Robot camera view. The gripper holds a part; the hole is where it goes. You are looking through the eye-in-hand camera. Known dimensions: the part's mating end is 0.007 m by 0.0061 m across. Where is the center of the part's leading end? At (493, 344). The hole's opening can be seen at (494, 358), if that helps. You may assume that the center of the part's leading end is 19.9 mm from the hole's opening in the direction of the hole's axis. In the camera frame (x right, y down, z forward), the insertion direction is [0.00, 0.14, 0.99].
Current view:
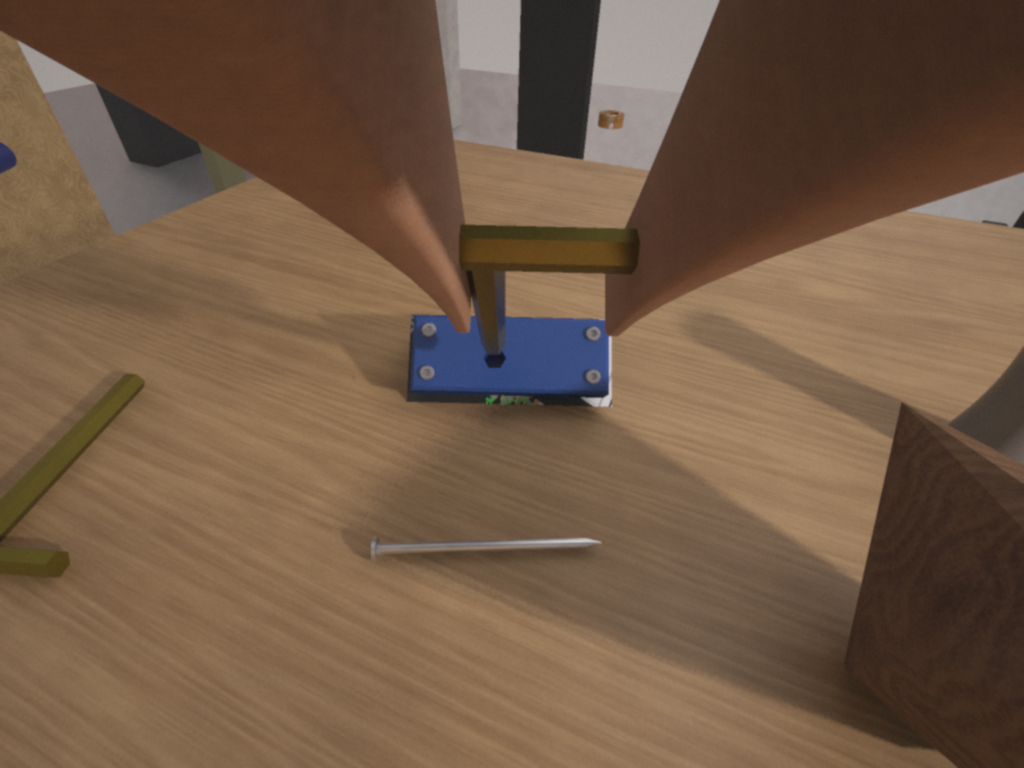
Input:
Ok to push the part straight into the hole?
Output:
Yes. It's lined up and straight, so guide it straight in.

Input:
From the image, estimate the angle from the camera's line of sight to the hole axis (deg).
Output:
11°

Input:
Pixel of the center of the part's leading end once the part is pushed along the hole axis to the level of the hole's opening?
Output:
(494, 357)

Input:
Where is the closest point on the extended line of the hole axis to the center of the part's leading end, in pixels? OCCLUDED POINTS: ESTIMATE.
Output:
(493, 344)

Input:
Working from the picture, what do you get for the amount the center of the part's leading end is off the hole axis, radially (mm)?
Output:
0.1 mm
